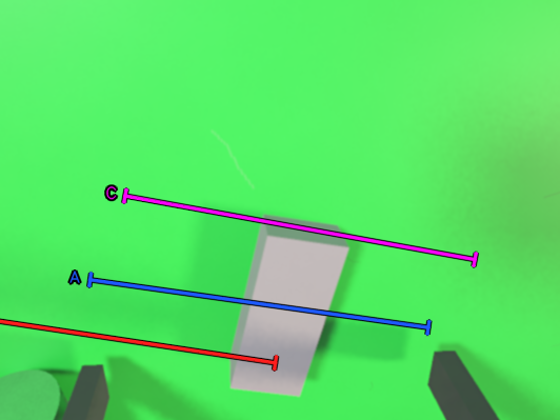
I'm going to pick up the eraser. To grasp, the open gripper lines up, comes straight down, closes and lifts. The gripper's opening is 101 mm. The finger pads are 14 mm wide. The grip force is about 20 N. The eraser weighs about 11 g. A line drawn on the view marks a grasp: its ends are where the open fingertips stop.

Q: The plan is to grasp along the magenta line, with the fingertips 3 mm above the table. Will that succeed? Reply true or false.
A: true
